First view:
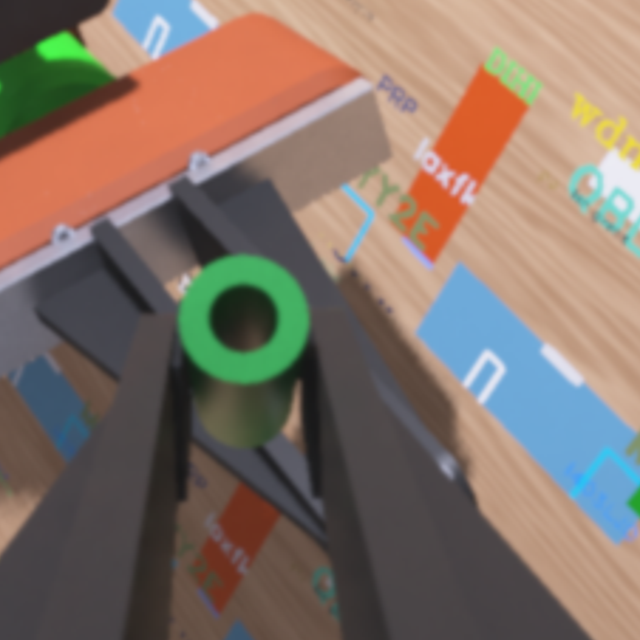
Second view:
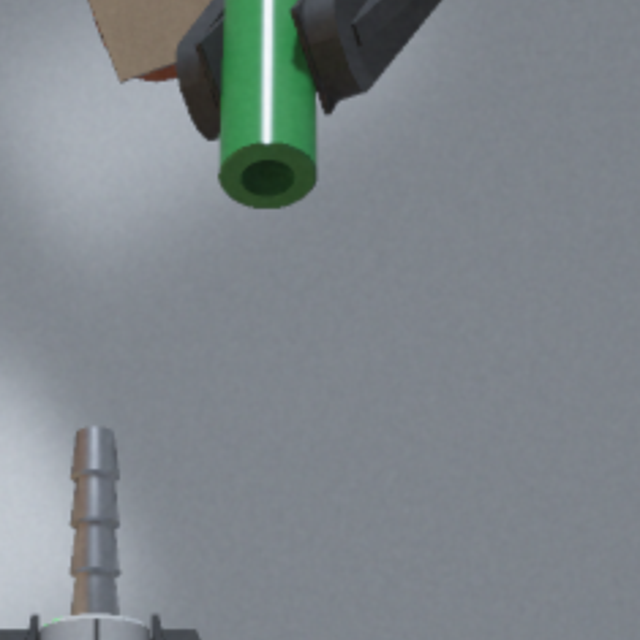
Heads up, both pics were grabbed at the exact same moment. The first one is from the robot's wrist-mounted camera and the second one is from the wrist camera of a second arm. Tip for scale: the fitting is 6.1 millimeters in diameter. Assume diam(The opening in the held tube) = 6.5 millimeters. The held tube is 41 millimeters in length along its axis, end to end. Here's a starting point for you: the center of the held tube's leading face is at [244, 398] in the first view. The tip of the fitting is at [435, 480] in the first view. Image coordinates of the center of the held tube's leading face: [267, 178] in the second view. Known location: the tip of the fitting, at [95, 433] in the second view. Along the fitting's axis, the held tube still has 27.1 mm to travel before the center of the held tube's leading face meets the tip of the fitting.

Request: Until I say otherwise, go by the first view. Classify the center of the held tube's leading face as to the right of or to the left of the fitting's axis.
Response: left
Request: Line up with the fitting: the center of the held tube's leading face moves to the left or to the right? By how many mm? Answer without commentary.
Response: right, 25.3 mm
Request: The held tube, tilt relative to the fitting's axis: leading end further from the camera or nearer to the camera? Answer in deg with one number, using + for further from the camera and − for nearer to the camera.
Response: 9
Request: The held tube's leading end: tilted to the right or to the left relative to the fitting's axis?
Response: left
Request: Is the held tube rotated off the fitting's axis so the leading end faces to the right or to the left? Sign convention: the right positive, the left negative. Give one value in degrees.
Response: -3
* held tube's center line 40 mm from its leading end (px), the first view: [243, 320]
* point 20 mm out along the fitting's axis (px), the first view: [453, 432]
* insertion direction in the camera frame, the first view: [0.05, 0.54, 0.84]
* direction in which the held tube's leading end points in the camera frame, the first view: [0.04, 0.39, 0.92]
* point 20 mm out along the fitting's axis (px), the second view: [95, 290]
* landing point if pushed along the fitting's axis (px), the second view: [280, 383]
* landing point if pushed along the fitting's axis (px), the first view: [247, 466]
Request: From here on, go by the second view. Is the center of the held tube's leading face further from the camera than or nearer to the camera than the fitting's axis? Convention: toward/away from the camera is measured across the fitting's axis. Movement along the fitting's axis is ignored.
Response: nearer
